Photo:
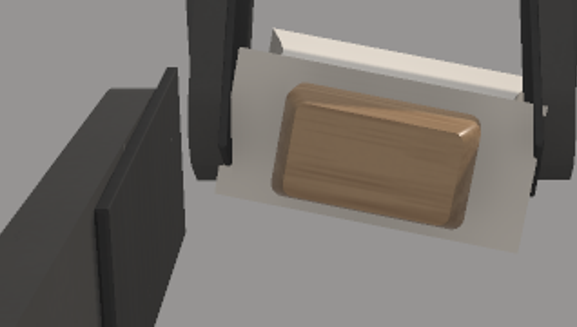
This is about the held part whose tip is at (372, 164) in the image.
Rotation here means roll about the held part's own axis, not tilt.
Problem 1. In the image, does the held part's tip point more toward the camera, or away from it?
Toward
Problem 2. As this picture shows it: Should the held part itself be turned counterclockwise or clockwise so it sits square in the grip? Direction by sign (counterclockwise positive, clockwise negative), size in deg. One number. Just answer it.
11.0
